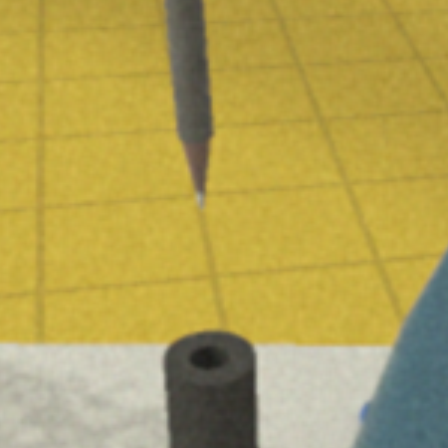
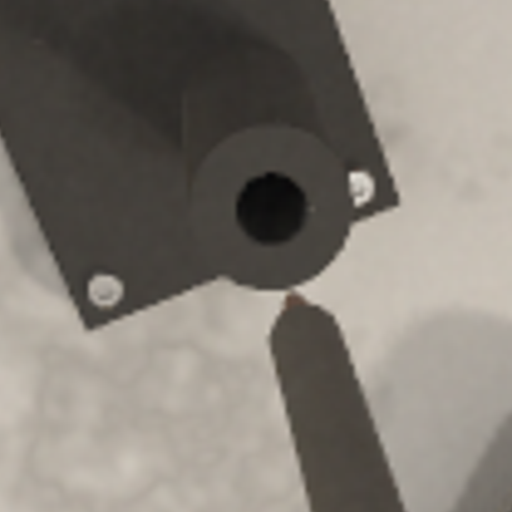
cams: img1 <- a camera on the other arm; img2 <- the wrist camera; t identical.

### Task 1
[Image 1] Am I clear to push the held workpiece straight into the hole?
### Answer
Yes. It's lined up and straight, so slide it straight in.
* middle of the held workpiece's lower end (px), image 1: (202, 207)
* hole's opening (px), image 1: (209, 356)
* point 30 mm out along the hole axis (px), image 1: (203, 238)
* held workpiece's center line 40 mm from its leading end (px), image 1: (185, 22)
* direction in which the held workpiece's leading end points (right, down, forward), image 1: [-0.01, 0.85, 0.53]
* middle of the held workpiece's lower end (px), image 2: (290, 291)
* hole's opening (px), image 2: (271, 209)
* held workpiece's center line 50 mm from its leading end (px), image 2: (342, 462)
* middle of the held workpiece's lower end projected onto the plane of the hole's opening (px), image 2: (271, 208)
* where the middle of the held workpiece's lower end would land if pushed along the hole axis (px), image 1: (209, 357)

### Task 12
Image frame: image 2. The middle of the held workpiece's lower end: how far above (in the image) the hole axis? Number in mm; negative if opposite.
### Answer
0.1

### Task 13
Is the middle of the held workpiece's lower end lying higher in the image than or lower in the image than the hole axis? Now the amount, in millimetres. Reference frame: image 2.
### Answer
higher, 0.1 mm
